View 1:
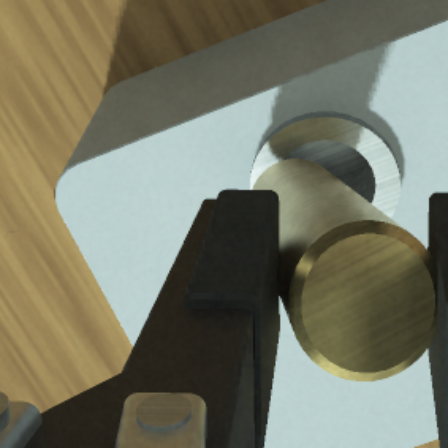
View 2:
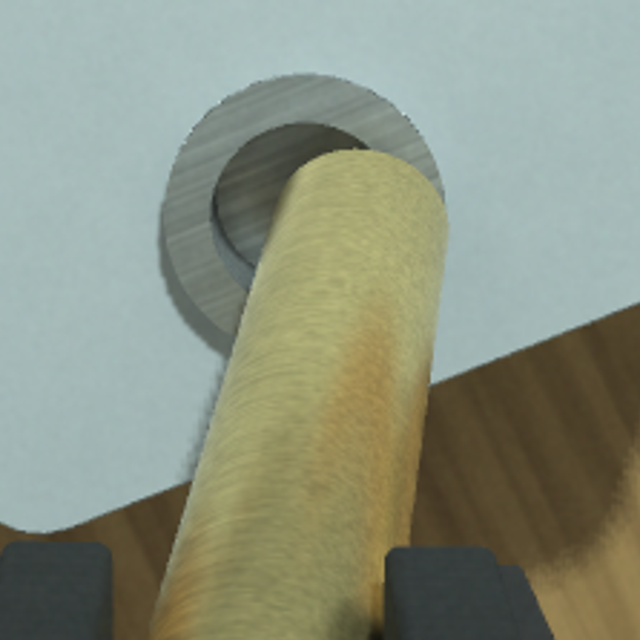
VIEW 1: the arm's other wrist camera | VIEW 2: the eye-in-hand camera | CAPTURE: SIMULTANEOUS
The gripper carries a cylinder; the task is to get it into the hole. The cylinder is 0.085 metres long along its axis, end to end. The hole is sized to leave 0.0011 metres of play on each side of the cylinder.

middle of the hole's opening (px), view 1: (325, 186)
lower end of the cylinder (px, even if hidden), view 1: (294, 204)
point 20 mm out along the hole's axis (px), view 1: (323, 239)
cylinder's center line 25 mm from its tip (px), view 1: (308, 223)
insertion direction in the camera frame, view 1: [0.00, -0.28, 0.96]
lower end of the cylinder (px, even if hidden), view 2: (362, 221)
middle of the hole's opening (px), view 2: (304, 217)
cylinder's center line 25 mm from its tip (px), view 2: (333, 357)
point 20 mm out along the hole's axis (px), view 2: (306, 246)
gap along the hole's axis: 6.3 mm
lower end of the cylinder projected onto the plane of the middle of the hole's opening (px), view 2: (360, 212)
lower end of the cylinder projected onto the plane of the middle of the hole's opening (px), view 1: (295, 188)
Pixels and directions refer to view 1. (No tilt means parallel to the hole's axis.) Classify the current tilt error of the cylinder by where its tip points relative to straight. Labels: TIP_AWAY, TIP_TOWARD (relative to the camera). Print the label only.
TIP_AWAY
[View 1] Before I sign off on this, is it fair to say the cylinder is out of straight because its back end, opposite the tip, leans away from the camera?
No
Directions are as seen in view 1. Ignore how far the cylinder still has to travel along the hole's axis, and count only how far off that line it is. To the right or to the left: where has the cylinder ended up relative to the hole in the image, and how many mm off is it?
To the left, 5.8 mm
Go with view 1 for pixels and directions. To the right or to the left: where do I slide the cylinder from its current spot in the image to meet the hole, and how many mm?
To the right, 5.8 mm
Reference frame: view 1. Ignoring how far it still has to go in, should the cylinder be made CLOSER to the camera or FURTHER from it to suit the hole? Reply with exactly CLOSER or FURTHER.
CLOSER
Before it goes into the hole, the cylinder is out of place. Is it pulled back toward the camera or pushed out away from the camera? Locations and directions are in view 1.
Pushed out
